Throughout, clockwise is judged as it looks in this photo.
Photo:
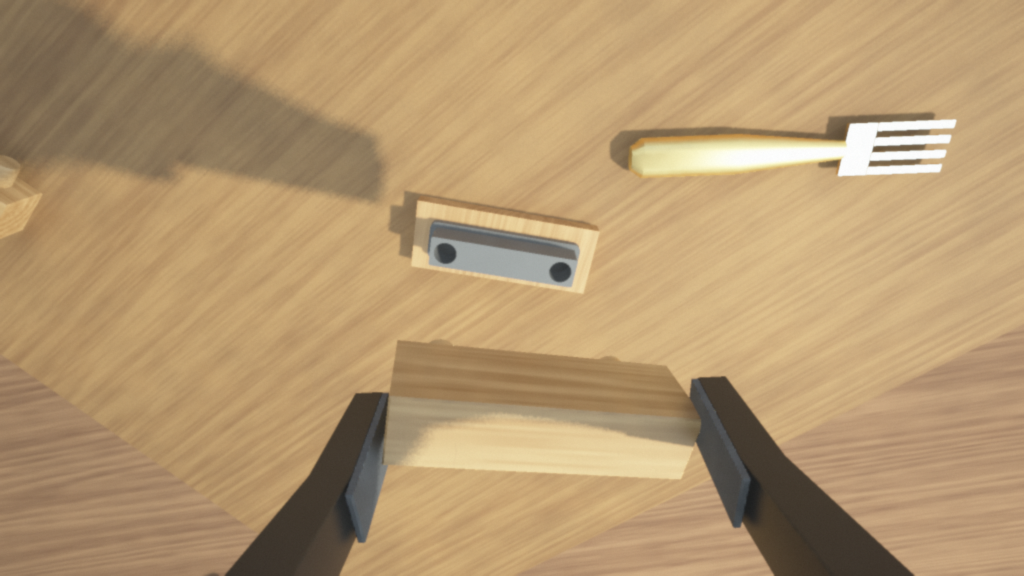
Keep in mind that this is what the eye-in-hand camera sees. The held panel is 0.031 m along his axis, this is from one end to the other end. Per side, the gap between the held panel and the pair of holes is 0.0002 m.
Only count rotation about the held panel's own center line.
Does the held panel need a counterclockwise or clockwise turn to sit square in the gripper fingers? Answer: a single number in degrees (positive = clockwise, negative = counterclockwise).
-13.9
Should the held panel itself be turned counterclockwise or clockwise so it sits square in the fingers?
Counterclockwise
